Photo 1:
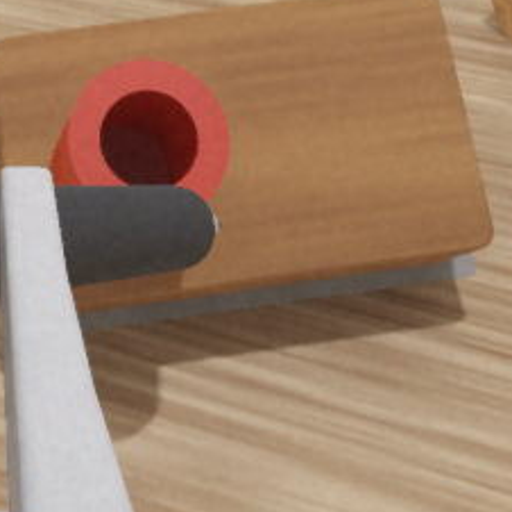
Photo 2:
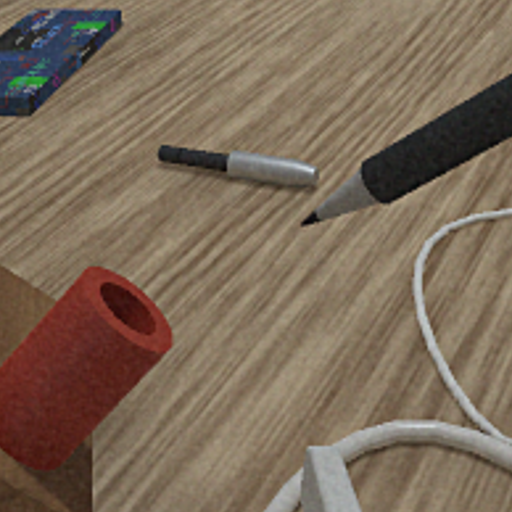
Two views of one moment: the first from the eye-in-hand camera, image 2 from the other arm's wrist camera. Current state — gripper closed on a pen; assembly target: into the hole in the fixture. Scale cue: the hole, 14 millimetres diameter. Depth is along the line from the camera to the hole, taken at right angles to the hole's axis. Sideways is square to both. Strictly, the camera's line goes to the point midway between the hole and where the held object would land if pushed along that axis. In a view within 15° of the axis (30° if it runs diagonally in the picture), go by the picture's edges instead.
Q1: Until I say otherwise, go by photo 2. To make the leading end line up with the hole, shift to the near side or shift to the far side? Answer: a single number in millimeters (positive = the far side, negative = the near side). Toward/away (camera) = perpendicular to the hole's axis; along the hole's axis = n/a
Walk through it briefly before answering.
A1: Leading end at (302, 224), hole at (128, 308)
Gap along the axis ≈ 34.2 mm
Pushed straight in, it lands at (188, 344)
Its miss has a component of 14.8 px to the far side
Scale that way ≈ 1.97 px/mm
Offset = 14.8 / 1.97 = 7.5 mm
Answer: -7.5

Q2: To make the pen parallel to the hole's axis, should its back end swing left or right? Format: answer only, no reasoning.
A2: left

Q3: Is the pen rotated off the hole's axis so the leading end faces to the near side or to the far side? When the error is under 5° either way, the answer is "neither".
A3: far side

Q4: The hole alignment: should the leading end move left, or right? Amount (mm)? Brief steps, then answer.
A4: Leading end at (302, 224), hole at (128, 308)
Gap along the axis ≈ 34.2 mm
Pushed straight in, it lands at (188, 344)
Its miss has a component of 69.0 px right
Scale that way ≈ 5.05 px/mm
Offset = 69.0 / 5.05 = 13.7 mm
Answer: 13.7 mm left
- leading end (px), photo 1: (217, 224)
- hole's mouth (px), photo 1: (149, 139)
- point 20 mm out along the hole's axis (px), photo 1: (168, 116)
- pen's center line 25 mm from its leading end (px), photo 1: (158, 229)
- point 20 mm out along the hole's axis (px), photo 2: (193, 236)
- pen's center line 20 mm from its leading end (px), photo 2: (384, 178)
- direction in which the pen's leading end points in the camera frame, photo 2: [-0.60, 0.43, 0.67]
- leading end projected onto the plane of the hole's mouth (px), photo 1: (177, 251)
